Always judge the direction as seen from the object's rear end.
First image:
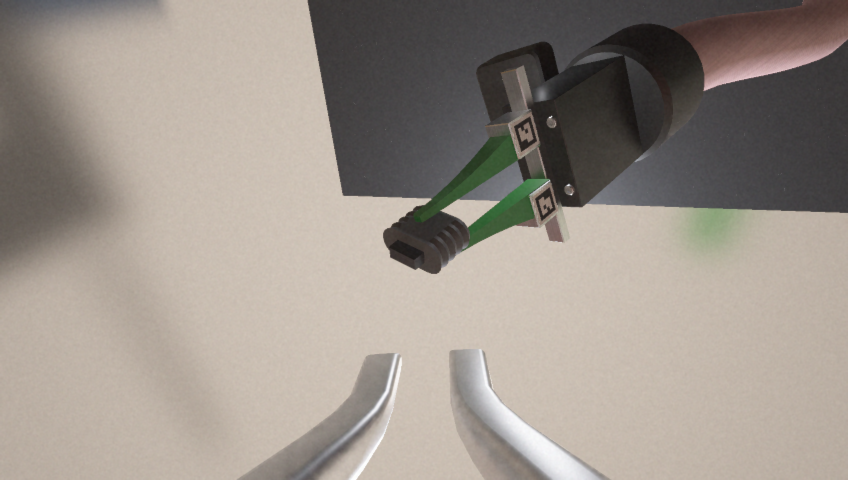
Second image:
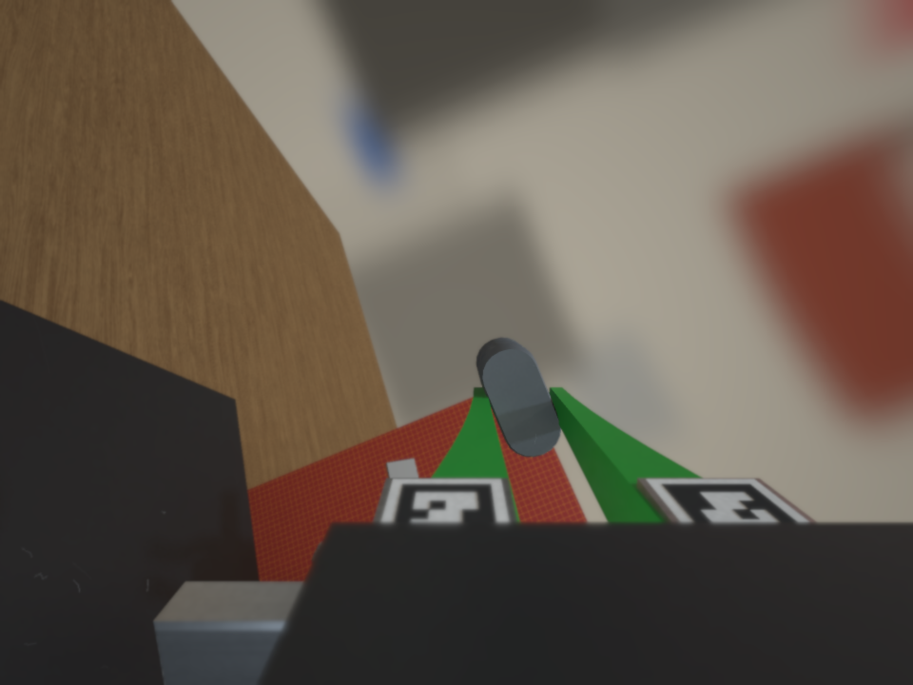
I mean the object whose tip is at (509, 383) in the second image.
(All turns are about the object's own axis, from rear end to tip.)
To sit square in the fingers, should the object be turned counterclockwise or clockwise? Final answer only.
clockwise
